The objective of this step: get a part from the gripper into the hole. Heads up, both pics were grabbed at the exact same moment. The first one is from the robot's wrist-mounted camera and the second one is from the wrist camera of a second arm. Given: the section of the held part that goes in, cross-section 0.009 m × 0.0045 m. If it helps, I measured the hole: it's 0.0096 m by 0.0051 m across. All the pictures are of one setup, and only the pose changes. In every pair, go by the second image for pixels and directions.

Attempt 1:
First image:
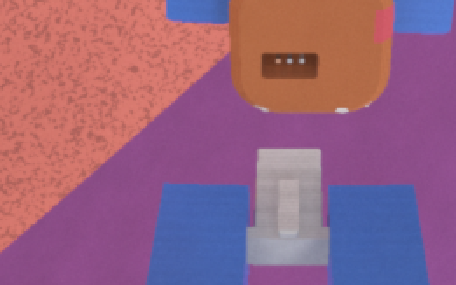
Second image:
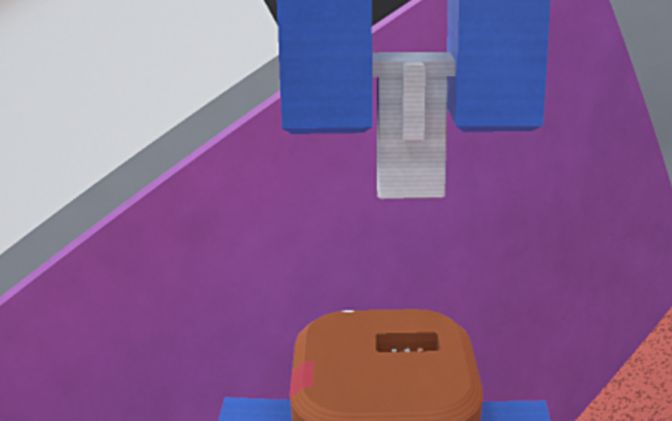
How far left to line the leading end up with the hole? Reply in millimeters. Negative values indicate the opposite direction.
0
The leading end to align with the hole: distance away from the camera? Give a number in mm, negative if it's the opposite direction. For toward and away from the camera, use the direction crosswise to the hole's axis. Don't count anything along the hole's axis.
0
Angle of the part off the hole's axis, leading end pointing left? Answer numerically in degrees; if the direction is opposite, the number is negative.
0
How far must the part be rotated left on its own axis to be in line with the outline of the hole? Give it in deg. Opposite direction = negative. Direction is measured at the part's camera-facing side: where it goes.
0
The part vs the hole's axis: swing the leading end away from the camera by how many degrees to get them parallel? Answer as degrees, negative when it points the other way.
0
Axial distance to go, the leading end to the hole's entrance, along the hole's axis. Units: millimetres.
24 mm

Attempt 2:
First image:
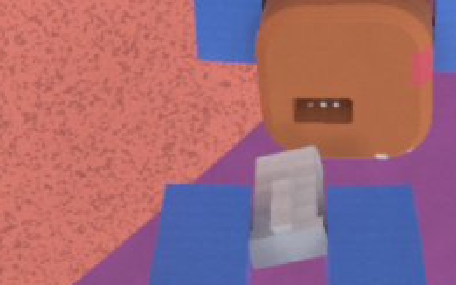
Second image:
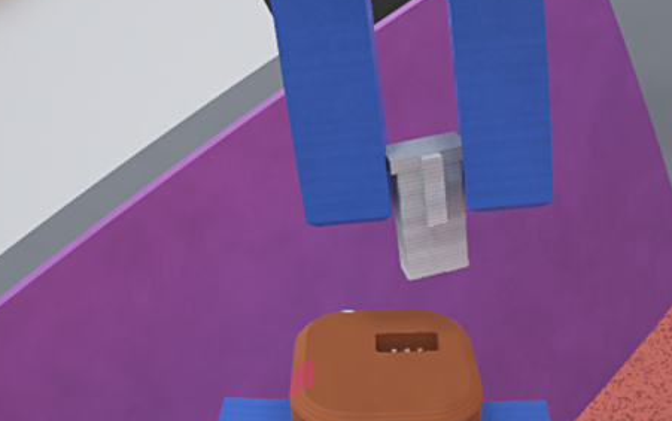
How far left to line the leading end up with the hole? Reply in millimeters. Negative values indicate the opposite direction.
4
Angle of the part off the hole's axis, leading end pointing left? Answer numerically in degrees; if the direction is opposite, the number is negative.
-6
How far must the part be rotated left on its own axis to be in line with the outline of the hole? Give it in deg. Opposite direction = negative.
12
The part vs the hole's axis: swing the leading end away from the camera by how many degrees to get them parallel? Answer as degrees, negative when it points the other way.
-4
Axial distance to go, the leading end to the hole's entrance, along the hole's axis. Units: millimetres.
13 mm

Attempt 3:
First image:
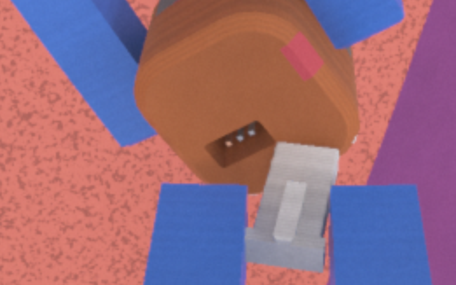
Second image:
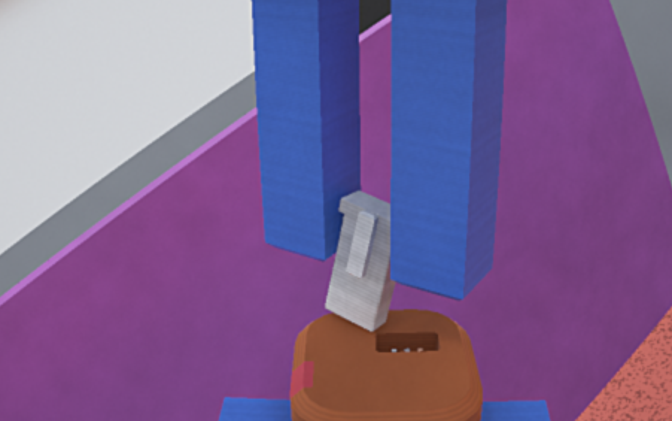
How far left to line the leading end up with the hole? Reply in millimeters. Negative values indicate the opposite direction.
-8
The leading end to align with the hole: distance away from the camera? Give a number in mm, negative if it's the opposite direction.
-6
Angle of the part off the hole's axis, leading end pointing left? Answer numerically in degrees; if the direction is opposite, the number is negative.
12
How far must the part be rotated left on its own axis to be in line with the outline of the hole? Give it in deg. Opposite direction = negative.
-33
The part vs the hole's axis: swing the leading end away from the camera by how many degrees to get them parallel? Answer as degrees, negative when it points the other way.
0
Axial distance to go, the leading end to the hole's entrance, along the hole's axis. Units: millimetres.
1 mm

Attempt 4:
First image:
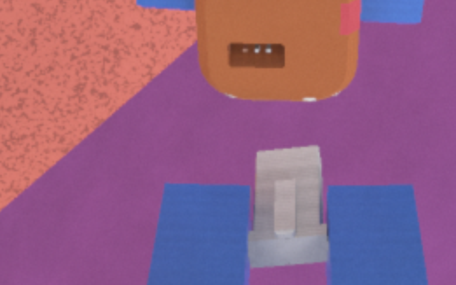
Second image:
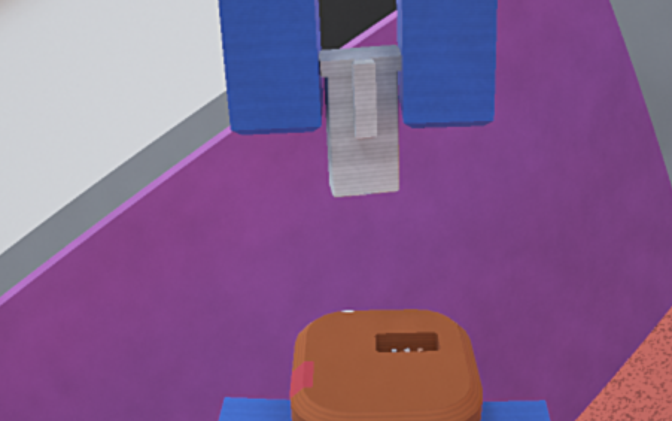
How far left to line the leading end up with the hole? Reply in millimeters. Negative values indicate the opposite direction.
-6
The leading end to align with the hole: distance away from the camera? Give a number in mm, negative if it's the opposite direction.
1
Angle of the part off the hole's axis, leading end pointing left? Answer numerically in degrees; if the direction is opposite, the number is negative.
-1
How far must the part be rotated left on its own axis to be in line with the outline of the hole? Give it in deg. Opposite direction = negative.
8
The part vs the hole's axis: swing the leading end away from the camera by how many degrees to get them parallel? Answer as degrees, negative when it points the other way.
-4
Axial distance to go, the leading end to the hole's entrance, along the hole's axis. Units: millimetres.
25 mm

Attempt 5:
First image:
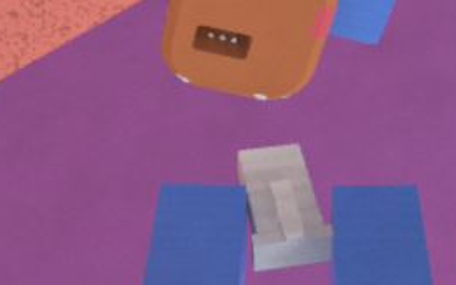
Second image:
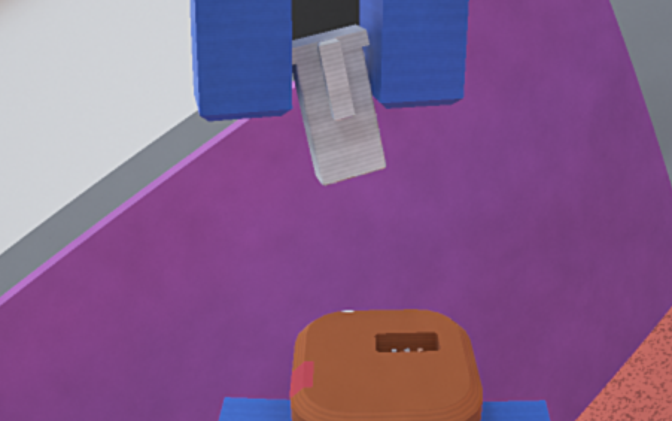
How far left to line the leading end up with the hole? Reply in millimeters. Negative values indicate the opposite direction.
-8
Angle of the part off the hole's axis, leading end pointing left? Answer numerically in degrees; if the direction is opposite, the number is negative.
-10
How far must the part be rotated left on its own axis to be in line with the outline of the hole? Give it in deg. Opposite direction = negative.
15
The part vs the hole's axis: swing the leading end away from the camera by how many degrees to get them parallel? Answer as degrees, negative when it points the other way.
-1
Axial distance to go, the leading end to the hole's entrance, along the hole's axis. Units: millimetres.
27 mm
